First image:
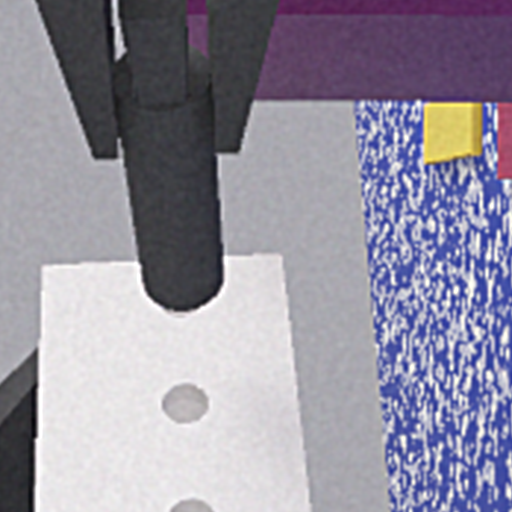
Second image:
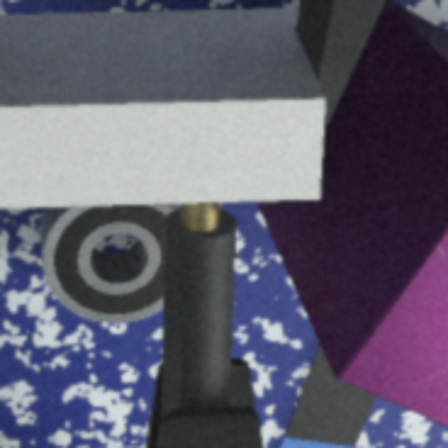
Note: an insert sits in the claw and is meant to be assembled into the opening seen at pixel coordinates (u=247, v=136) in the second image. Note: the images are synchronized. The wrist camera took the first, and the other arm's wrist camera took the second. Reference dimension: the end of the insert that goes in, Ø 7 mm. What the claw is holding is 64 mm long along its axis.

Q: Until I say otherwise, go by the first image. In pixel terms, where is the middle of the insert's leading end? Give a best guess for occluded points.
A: [185, 295]
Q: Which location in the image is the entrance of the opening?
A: [180, 298]
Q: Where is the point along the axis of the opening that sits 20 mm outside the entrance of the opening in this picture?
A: [177, 221]
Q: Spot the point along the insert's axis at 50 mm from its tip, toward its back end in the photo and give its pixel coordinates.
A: [160, 67]
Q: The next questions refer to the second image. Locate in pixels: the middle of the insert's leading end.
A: [200, 196]
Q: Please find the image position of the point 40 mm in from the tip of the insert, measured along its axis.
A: [195, 392]
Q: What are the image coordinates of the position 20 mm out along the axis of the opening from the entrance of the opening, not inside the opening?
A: [244, 241]
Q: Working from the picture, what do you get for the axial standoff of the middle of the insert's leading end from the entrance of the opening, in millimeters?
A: 11.3 mm
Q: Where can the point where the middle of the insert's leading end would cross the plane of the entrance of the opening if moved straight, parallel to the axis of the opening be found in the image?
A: [201, 135]
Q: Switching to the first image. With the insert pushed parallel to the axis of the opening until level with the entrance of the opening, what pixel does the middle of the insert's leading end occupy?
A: [186, 337]
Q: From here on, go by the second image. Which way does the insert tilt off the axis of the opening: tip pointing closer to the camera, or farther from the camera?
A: farther
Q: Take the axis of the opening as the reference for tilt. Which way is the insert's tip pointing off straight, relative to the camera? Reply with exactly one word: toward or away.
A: away
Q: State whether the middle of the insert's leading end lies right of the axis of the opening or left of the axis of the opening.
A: left
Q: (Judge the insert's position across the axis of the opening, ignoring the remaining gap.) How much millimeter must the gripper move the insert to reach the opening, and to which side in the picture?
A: 7.6 mm to the right
